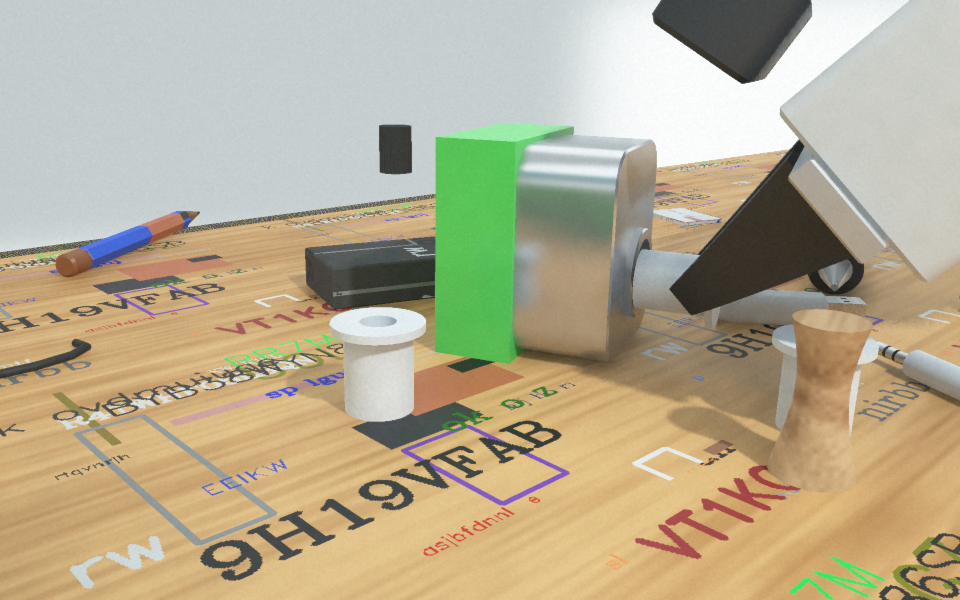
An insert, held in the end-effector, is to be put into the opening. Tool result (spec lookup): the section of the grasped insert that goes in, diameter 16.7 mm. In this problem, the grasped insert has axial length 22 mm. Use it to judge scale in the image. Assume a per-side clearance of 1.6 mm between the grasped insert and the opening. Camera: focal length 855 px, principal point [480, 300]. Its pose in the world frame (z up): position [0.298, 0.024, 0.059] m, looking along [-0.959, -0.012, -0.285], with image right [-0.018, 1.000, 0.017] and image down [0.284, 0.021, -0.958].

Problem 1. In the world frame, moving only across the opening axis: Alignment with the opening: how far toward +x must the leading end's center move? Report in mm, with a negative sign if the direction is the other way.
-4

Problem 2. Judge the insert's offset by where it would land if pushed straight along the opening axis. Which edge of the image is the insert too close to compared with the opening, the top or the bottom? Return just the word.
bottom

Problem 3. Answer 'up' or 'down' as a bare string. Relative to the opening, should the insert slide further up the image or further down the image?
up

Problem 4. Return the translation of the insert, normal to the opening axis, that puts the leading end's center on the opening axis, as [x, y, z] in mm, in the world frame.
[-3.8, 1.5, 0.6]

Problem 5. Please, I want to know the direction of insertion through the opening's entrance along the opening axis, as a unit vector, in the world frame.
[-0.37, -0.93, 0.00]

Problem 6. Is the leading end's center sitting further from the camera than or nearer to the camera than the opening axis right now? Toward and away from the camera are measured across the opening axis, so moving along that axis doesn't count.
Nearer

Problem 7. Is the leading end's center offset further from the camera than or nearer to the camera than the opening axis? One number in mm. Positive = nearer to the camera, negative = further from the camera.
4

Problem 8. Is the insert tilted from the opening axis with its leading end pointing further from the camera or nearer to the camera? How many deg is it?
0°

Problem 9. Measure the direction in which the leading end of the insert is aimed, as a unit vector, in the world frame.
[-0.37, -0.93, 0.00]

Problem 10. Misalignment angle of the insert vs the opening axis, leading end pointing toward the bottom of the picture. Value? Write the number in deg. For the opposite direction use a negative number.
0
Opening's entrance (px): [642, 273]
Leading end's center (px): [639, 278]
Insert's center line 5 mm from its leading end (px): [657, 280]
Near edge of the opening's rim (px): [635, 272]
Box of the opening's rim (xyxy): [634, 238, 650, 307]
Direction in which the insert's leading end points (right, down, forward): [-0.92, -0.13, 0.37]

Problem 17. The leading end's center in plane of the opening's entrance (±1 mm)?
Yes
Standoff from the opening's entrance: 0 mm
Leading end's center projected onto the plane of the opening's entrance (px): [639, 278]
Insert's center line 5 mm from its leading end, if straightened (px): [657, 280]
